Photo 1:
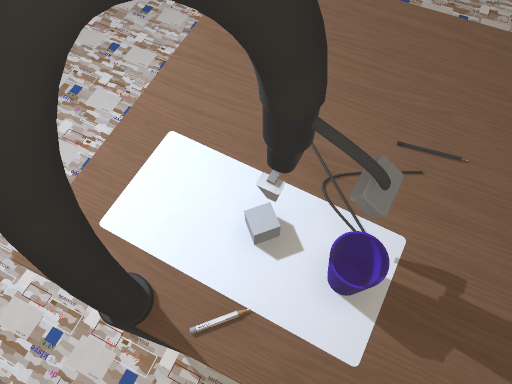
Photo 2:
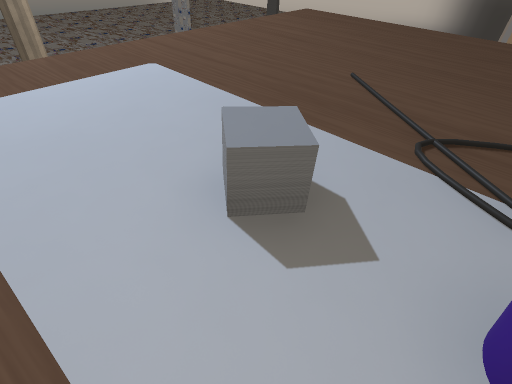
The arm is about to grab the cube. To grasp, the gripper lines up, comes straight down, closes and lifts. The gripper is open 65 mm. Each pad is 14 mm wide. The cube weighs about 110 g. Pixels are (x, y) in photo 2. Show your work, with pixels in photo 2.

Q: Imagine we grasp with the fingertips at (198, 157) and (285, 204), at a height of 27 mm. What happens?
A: Way in: clear.
The fingers overlap it by 22 mm from their tips.
They meet a corner or a slope.
That's too steep for friction to hold.
Answer: It slips out as the fingers close.
